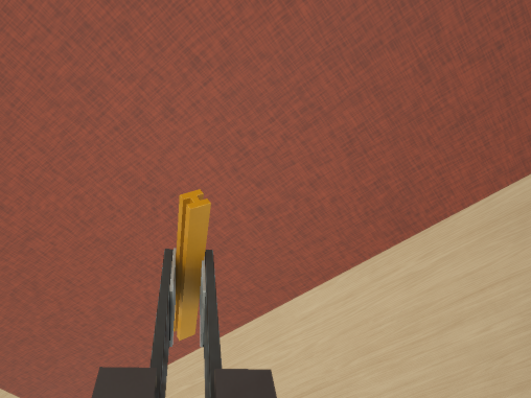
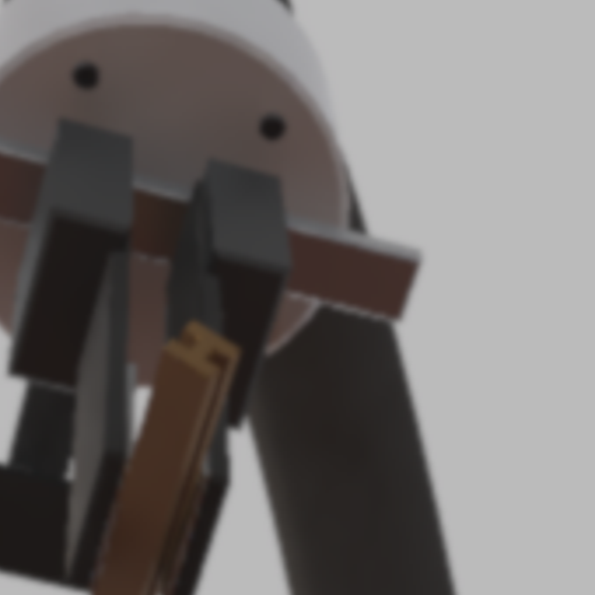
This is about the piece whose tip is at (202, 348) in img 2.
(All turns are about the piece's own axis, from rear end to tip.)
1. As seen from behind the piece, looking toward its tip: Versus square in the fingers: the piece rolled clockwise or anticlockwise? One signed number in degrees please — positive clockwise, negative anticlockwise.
-28.1

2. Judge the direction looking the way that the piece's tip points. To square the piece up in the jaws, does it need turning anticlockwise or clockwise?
Clockwise

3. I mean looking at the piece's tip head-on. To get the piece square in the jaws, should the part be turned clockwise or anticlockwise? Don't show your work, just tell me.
Anticlockwise
